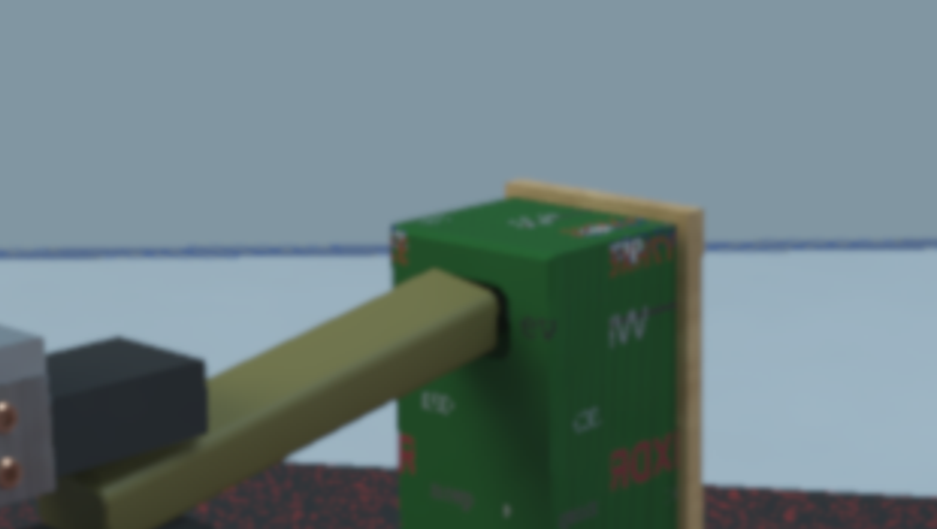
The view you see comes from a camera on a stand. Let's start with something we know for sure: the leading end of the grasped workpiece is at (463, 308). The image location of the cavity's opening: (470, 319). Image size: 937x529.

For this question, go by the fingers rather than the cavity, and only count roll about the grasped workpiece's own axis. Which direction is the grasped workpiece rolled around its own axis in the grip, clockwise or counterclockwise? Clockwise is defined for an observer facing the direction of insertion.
Clockwise

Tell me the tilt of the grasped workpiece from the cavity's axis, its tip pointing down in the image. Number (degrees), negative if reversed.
-9

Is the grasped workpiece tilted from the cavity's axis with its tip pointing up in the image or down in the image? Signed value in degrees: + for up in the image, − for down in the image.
9

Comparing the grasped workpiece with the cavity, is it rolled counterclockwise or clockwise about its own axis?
Clockwise
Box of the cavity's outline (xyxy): [434, 275, 507, 363]
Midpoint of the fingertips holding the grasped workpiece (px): (176, 463)
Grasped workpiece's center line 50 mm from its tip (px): (259, 412)
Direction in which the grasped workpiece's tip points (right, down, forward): [0.57, -0.38, 0.72]
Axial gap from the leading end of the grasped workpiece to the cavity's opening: 2 mm
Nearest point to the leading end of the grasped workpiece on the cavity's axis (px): (464, 321)
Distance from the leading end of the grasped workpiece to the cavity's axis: 2 mm
